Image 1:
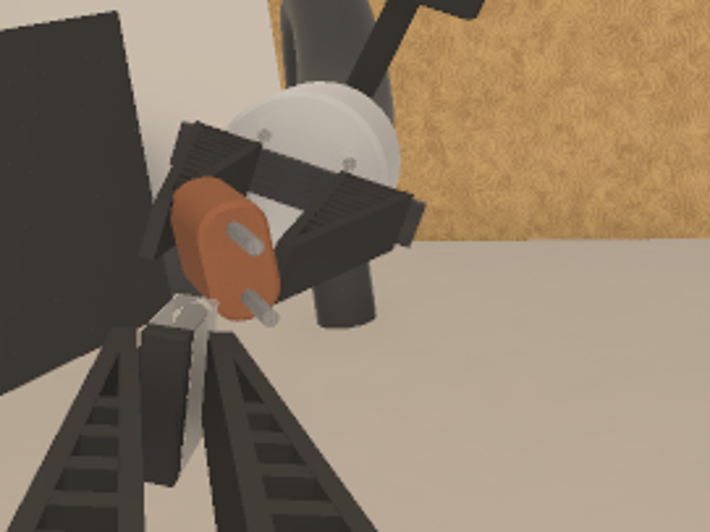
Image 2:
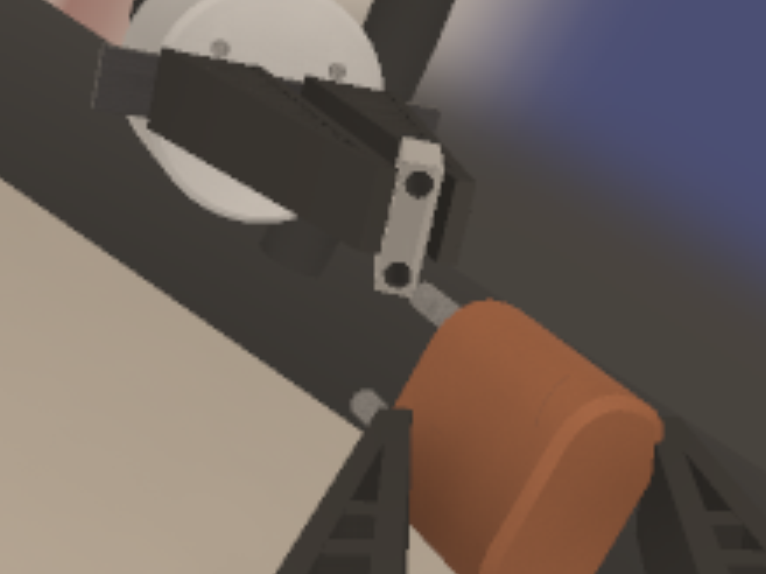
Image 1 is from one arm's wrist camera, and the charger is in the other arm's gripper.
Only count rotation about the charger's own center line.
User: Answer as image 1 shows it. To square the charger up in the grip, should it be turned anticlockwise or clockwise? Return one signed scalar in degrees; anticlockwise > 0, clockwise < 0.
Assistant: -32
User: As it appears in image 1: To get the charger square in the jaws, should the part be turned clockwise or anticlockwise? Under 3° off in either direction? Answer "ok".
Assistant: Clockwise
